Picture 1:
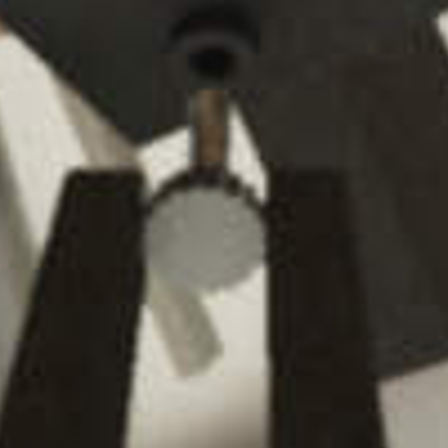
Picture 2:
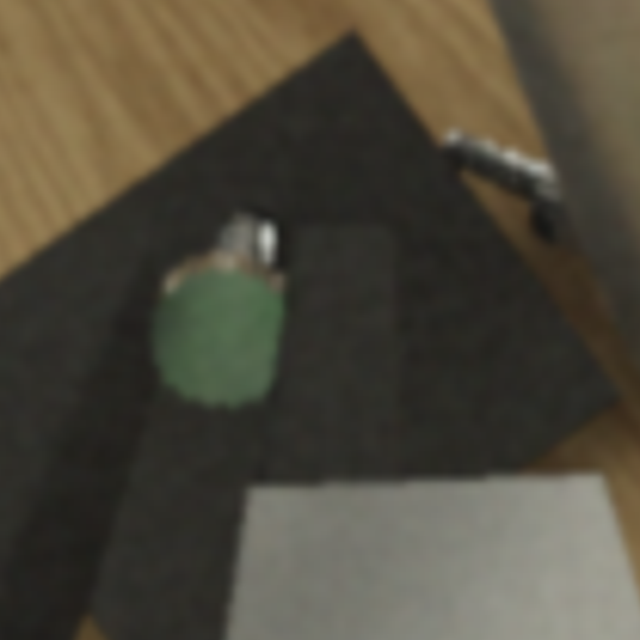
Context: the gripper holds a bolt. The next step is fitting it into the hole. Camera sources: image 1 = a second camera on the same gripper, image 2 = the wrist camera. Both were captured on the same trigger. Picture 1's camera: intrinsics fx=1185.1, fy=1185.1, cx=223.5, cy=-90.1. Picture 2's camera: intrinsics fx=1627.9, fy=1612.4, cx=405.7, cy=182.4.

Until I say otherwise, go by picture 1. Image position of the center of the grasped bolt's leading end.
[211, 106]
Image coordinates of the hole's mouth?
[213, 64]
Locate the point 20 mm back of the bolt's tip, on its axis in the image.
[207, 185]
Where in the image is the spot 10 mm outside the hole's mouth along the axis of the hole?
[210, 117]
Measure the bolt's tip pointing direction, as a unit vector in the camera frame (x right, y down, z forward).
[0.02, -0.33, 0.94]
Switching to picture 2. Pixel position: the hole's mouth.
[252, 239]
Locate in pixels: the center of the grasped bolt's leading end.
[246, 238]
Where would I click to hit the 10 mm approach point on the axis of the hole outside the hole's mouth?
[246, 237]
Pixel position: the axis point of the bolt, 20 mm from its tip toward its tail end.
[232, 296]
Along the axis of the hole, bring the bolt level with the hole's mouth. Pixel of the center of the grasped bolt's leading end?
[251, 240]
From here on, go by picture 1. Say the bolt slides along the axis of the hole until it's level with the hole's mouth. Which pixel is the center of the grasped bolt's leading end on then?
[214, 64]
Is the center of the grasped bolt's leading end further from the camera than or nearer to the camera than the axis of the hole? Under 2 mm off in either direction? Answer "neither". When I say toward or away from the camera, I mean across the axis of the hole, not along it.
neither
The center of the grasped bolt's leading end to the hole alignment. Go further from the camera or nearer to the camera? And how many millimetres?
0 mm
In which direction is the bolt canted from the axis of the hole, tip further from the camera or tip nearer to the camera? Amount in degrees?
Further, 19°
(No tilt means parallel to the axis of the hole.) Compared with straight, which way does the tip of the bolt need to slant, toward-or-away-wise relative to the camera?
Toward the camera
